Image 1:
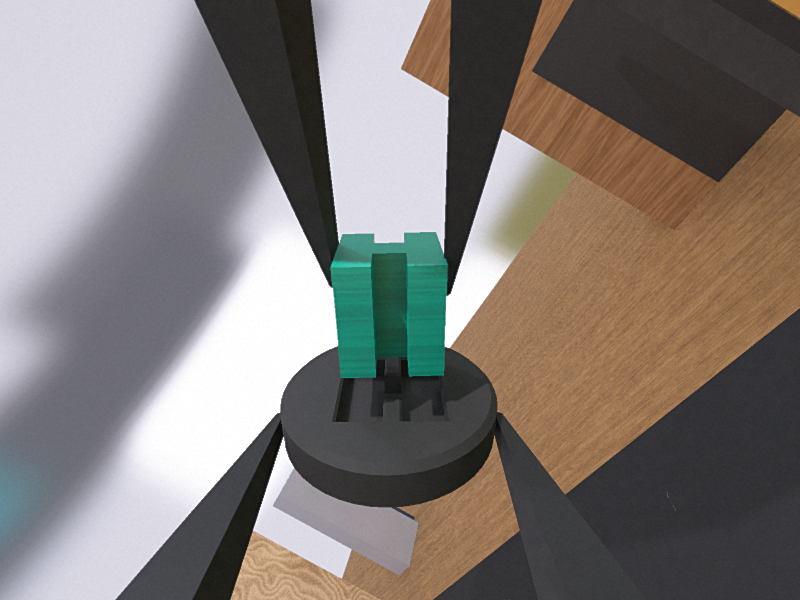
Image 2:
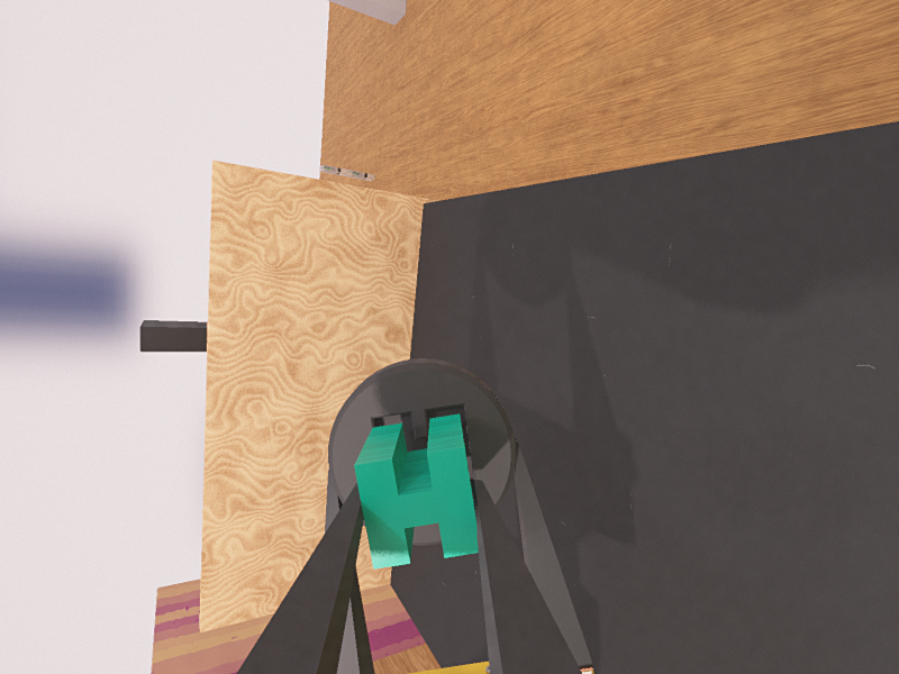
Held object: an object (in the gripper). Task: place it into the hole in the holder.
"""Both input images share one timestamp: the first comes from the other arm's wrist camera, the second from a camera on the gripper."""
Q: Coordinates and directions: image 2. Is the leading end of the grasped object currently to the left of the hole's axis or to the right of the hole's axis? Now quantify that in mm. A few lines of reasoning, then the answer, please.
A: Leading end at (423, 462), hole at (425, 456)
Gap along the axis ≈ 14.6 mm
Pushed straight in, it lands at (424, 450)
Its miss has a component of 1.5 px to the left
Scale that way ≈ 2.34 px/mm
Offset = 1.5 / 2.34 = 0.6 mm
Answer: 0.6 mm left
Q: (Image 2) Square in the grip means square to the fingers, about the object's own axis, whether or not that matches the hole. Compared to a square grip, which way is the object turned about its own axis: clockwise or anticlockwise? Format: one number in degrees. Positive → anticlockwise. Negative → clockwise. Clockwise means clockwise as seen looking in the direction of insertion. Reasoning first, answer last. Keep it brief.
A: Across its leading end, its midline runs from (380, 469) to (466, 455)
Square in the fingers, that would run from (379, 462) to (466, 463)
So it's rolled about 10° anticlockwise
Answer: 10
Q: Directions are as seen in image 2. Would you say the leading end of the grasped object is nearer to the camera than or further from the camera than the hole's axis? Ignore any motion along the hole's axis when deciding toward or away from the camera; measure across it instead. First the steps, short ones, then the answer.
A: Image 2: leading end at (423, 462), hole at (425, 456)
Image 1: leading end at (392, 349), hole at (392, 385)
Let g be the gap along the axis, d the offset away from image 2's camera, and s the offset to the right in image 2
s ≈ -0.6 mm
In image 2 it looks 2.5 mm out along the axis: 0.33 g + 0.94 d = 2.5
In image 1 it looks 13.3 mm out along the axis: 0.81 g - 0.57 d - 0.13 s = 13.3
Solving: g = 14.6 mm, d = -2.5 mm
Answer: Nearer
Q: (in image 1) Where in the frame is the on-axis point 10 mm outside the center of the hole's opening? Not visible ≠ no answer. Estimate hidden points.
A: (392, 363)
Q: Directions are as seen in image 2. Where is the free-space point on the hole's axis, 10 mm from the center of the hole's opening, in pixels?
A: (424, 464)
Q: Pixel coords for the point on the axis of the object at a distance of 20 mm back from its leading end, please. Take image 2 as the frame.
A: (421, 483)
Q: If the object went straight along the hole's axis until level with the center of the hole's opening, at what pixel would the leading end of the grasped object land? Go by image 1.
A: (392, 381)
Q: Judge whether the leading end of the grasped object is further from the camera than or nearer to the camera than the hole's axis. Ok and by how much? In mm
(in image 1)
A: 2.5 mm further
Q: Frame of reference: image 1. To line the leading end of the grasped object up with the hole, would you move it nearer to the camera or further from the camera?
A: Nearer
